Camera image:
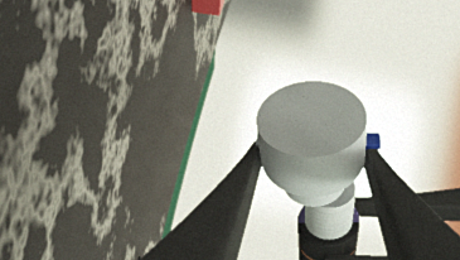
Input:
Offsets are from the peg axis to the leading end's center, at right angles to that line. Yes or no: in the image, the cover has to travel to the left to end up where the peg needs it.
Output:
No
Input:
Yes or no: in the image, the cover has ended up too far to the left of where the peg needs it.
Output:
Yes
